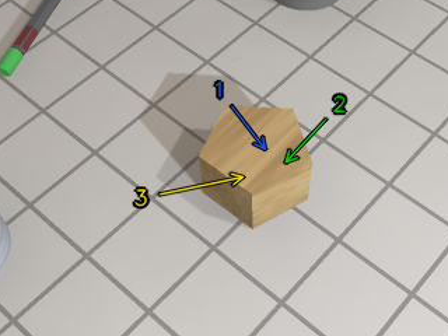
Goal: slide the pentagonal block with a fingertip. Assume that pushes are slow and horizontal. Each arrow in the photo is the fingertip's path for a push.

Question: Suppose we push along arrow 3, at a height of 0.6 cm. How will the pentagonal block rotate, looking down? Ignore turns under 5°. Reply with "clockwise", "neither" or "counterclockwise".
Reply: neither
